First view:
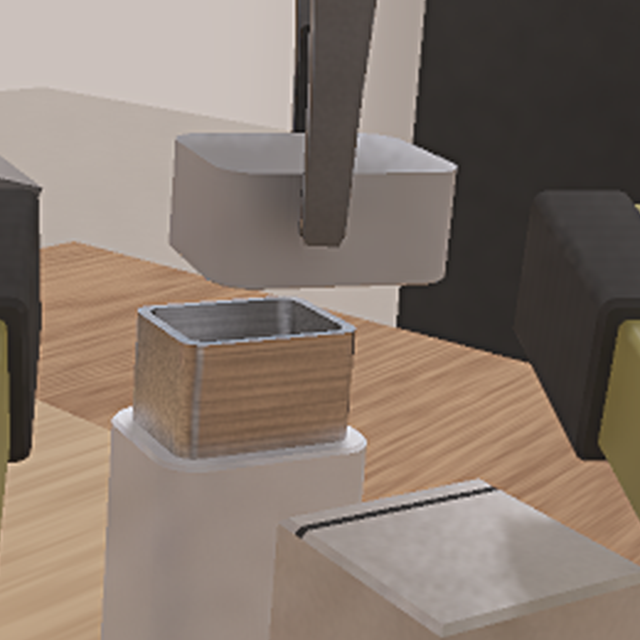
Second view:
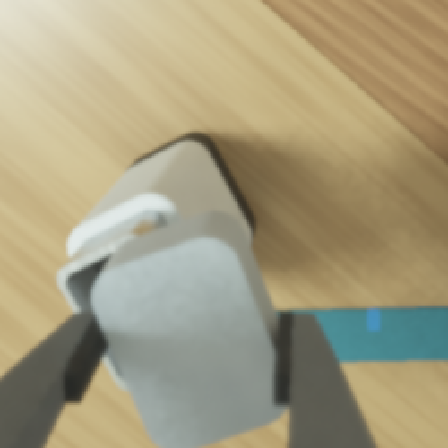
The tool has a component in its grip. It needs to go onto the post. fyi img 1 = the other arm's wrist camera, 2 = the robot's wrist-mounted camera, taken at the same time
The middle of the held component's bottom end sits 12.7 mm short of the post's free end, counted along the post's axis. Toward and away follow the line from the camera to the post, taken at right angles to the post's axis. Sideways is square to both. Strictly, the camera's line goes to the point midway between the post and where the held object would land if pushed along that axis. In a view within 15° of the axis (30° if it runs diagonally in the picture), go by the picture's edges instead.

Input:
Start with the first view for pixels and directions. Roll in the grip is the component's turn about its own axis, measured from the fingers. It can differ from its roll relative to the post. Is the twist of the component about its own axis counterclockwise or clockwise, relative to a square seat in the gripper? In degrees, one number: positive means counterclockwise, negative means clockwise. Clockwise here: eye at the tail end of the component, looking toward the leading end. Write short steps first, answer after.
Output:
Across its leading end, its midline runs from [186, 263] to [415, 256]
Square in the fingers, that would run from [180, 250] to [428, 269]
So it's rolled about 20° counterclockwise
Answer: 20
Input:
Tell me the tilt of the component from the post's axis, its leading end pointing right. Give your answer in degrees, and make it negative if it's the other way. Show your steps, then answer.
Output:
Leading end at [303, 260]
10 mm back along its center line: [310, 183]
If it were straight, that would be at [309, 182]
The difference has a component of 1.0 px right
At about 8.02 px/mm, that's 1.0 / 8.02 = 0.1 mm
Its tail end leans asin(0.1 / 10) = 1° that way, so its leading end points left
Answer: -1
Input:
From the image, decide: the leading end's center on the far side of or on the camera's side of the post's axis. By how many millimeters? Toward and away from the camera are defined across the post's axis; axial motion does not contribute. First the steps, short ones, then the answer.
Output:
The first view: leading end at [303, 260], post at [245, 319]
The second view: leading end at [202, 310], post at [131, 314]
Let g be the gap along the axis, d the offset away from the first view's camera, and s the offset to the right in the first view
s ≈ 7.1 mm
In the first view it looks 8.0 mm out along the axis: 0.96 g + 0.28 d - 0.01 s = 8.0
In the second view it looks 10.0 mm across the axis (right is positive): -0.9 d - 0.43 s = 10.0
Solving: g = 12.6 mm, d = -14.5 mm
Answer: Camera's side, 14.5 mm
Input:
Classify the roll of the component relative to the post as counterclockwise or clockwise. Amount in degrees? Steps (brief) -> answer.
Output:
Across its leading end, its midline runs from [186, 263] to [415, 256]
Matched to the post, that would run from [192, 268] to [407, 252]
So it's rolled about 7° clockwise
Answer: Clockwise, 7°
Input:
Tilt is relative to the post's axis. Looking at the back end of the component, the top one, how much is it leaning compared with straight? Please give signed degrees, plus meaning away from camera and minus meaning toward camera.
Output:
-2°
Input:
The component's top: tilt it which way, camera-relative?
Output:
Away from the camera.
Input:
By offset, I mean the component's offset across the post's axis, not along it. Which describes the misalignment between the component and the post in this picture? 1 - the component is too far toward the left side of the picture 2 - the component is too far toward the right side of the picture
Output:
2
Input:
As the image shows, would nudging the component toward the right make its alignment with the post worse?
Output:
Yes
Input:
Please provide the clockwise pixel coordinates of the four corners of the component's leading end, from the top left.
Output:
[158, 237], [376, 232], [459, 283], [217, 292]
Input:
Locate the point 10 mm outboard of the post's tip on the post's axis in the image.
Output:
[250, 249]
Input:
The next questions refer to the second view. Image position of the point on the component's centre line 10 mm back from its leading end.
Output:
[195, 336]
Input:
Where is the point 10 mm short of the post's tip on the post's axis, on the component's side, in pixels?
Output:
[118, 338]
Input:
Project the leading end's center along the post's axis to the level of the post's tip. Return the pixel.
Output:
[212, 282]
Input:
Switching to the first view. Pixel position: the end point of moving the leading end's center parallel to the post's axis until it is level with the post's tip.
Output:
[296, 355]
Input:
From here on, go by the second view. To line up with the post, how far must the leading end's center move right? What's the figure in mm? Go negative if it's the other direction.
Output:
-10.9
